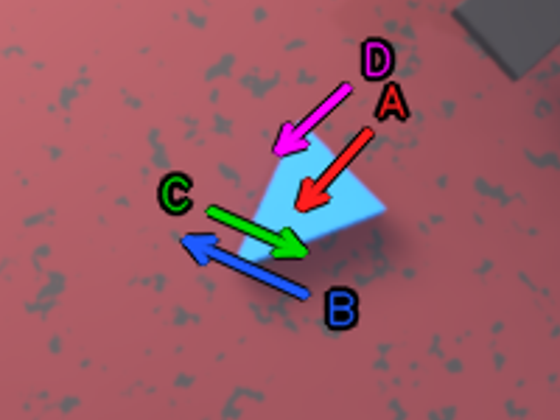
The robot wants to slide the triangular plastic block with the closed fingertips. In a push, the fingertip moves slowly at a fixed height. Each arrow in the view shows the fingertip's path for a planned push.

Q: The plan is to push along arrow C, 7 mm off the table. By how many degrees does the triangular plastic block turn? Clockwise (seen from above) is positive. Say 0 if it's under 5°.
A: -53
